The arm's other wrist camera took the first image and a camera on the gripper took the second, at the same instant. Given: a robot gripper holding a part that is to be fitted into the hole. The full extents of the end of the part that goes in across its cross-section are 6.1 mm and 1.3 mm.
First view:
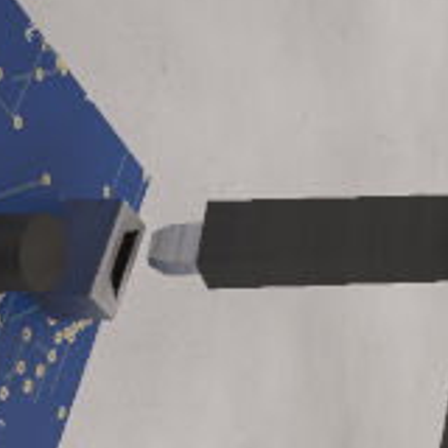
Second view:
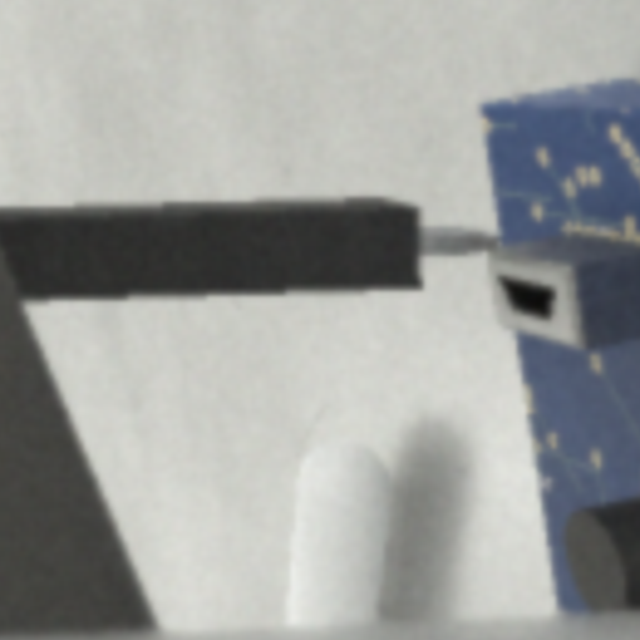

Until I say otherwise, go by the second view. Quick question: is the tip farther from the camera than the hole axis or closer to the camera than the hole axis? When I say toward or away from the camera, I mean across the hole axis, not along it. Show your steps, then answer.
The second view: tip at (489, 239), hole at (528, 298)
The first view: tip at (150, 246), hole at (122, 258)
Let g be the gap along the axis, d the offset away from the second view's camera, and s the offset downward in the second view
s ≈ -4.0 mm
In the second view it looks 1.4 mm out along the axis: 0.9 g + 0.44 d + 0.01 s = 1.4
In the first view it looks -1.2 mm across the axis (down is positive): -0.95 d - 0.31 s = -1.2
Solving: g = 0.3 mm, d = 2.6 mm
=> farther
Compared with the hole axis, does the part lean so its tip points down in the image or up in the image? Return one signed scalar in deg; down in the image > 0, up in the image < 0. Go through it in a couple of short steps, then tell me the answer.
Tip at (489, 239)
20 mm back along its center line: (176, 248)
If it were straight, that would be at (189, 296)
The difference has a component of 50.7 px up in the image
At about 16.31 px/mm, that's 50.7 / 16.31 = 3.1 mm
Its tail end leans asin(3.1 / 20) = 9° that way, so its tip points down in the image
=> 9
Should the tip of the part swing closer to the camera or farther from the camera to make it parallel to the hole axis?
farther
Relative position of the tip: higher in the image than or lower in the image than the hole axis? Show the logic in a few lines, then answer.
Tip at (489, 239), hole at (528, 298)
Gap along the axis ≈ 0.4 mm
Pushed straight in, it lands at (494, 238)
Its miss has a component of 65.5 px up in the image
Scale that way ≈ 16.28 px/mm
Offset = 65.5 / 16.28 = 4.0 mm
=> higher
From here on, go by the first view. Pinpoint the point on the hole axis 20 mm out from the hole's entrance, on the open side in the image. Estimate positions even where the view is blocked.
(321, 257)
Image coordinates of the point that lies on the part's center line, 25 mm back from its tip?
(398, 239)
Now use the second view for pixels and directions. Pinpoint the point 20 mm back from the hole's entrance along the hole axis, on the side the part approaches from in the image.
(221, 359)
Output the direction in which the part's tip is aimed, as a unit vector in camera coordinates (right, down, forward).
[1.00, -0.02, 0.07]
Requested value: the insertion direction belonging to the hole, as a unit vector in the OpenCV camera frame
[0.97, -0.16, 0.18]
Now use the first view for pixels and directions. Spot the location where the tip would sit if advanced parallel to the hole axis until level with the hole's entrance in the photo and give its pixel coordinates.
(147, 246)
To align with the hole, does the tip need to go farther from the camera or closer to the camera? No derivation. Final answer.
closer
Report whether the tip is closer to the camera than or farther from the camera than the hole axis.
farther
